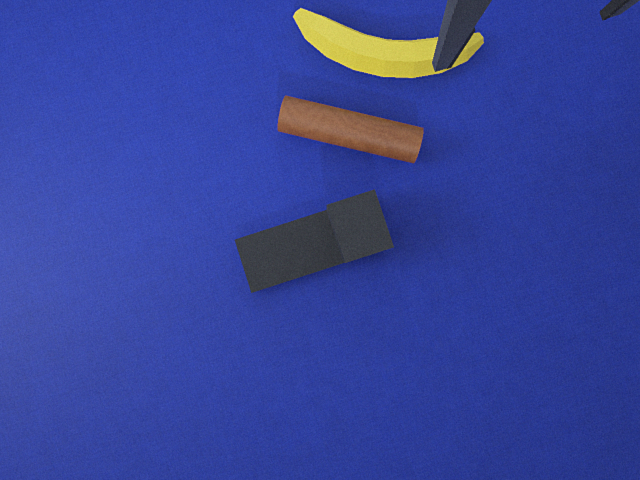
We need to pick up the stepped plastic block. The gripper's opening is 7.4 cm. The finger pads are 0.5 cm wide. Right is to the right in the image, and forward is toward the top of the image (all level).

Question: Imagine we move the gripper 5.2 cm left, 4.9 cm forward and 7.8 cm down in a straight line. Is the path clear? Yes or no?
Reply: Yes
